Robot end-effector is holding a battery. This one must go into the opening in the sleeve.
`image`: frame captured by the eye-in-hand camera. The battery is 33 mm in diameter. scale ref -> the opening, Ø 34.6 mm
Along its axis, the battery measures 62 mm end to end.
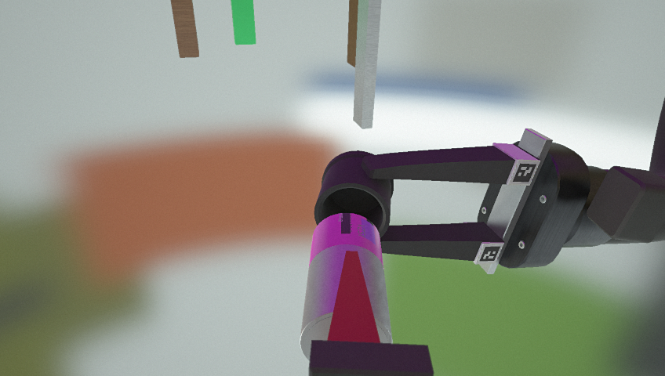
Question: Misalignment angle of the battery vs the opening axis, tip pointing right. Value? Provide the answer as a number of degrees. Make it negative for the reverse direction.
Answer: -6.4
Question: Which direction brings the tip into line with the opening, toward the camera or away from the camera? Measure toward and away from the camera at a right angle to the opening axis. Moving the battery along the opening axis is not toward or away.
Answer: away
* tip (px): (346, 240)
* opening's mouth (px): (351, 216)
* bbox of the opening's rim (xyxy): [321, 189, 383, 241]
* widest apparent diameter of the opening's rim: 62 px
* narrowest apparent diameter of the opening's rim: 52 px
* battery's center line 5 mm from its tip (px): (346, 247)
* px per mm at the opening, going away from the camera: 1.5
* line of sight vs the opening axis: 33.9 deg
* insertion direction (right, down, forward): [0.14, -0.49, 0.86]
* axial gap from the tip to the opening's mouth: 28.4 mm
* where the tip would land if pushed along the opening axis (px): (351, 209)
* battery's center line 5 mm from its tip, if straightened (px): (344, 247)
